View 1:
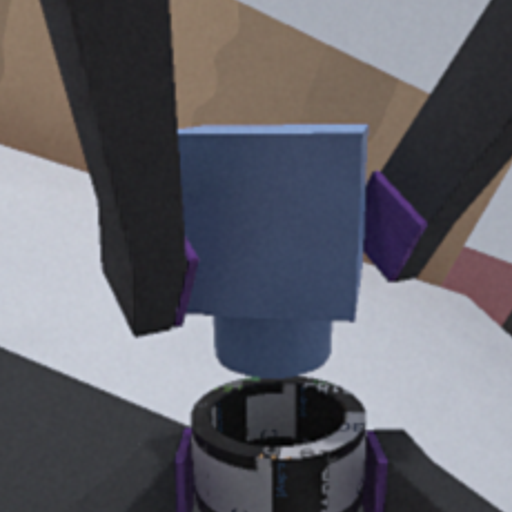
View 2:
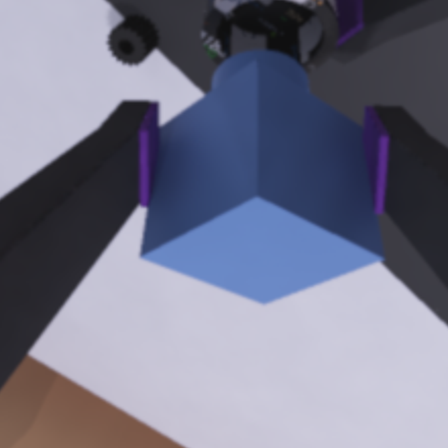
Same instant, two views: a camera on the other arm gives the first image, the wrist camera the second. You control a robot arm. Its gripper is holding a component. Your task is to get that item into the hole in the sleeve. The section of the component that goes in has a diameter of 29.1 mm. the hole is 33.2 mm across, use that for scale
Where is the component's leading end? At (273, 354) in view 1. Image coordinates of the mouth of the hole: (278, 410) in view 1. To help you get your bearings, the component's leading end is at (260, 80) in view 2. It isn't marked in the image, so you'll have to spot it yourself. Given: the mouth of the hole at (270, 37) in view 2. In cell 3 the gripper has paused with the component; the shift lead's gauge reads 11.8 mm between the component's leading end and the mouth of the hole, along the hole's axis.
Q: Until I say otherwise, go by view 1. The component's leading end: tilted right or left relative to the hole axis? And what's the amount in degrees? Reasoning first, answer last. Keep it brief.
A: Leading end at (273, 354)
50 mm back along its center line: (270, 145)
If it were straight, that would be at (270, 145)
The difference has a component of 0.0 px left
At about 4.53 px/mm, that's 0.0 / 4.53 = 0.0 mm
Its tail end leans asin(0.0 / 50) = 0° that way
So: 0°

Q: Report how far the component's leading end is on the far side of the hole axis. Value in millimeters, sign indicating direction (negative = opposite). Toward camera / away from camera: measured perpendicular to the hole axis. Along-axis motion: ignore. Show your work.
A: View 1: leading end at (273, 354), hole at (278, 410)
View 2: leading end at (260, 80), hole at (270, 37)
Let g be the gap along the axis, d the offset away from view 1's camera, and s the offset to the right in view 1
s ≈ -1.1 mm
In view 1 it looks 13.9 mm out along the axis: 0.88 g + 0.47 d = 13.9
In view 2 it looks -3.4 mm across the axis (right is positive): -0.59 d - 0.81 s = -3.4
Solving: g = 11.9 mm, d = 7.3 mm
So: +7.3
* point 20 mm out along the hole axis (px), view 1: (277, 334)
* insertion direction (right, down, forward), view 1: [0.01, 0.93, 0.36]
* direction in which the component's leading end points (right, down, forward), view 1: [0.01, 0.93, 0.36]
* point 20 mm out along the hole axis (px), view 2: (271, 88)
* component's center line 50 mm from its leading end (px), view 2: (261, 243)
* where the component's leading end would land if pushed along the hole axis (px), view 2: (259, 52)
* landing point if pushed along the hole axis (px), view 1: (273, 397)

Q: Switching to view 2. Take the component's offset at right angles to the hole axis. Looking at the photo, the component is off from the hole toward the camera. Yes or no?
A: No

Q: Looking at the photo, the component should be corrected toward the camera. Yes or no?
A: Yes
